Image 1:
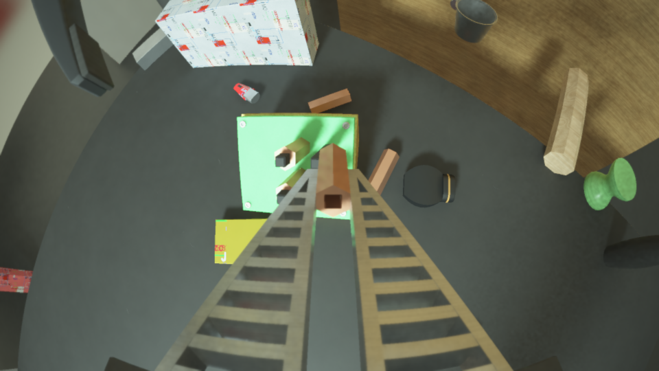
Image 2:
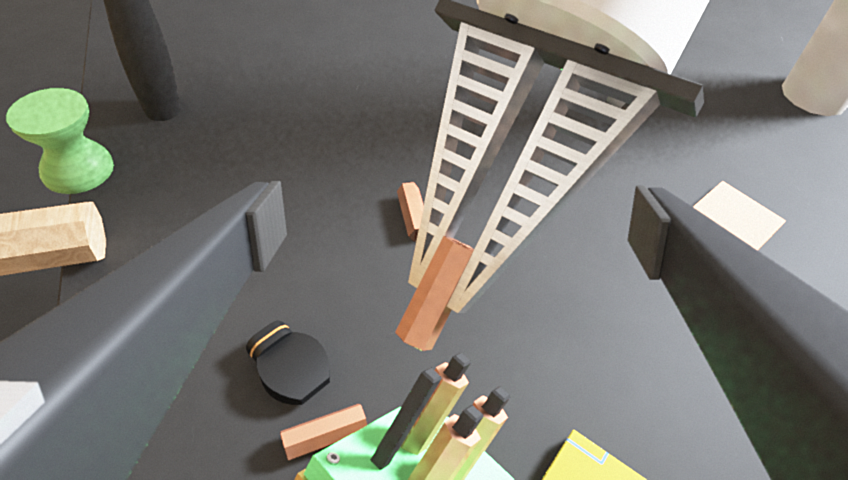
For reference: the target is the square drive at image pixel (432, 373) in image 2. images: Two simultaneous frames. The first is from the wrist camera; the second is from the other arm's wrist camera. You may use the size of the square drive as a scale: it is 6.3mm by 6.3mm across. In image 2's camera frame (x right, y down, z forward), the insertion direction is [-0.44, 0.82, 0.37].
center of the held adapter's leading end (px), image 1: (332, 156)
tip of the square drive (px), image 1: (315, 163)
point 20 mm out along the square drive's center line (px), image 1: (307, 173)
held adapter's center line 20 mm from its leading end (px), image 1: (332, 175)
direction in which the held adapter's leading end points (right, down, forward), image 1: [0.00, -0.52, 0.85]
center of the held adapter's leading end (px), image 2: (413, 341)
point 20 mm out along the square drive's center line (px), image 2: (457, 332)
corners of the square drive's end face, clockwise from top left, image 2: (423, 370), (431, 367), (441, 376), (434, 380)
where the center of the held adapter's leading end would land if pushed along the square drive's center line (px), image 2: (402, 360)
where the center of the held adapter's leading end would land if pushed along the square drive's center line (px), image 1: (335, 152)
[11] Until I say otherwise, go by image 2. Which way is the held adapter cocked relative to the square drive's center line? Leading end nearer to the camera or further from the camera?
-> nearer
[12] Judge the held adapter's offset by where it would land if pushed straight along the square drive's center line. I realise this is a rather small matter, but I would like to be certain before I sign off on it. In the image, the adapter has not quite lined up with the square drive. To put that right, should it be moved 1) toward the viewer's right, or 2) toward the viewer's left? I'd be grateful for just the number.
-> 1
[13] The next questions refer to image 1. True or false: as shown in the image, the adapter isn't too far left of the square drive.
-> True
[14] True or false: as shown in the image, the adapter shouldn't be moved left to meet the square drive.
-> False
